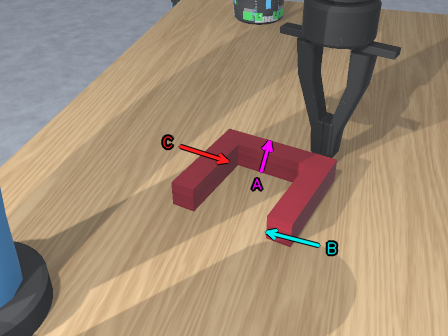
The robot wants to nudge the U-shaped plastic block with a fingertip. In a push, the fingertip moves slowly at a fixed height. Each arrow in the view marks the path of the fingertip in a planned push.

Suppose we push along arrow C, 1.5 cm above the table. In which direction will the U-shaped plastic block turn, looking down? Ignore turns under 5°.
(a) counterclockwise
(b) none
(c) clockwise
b
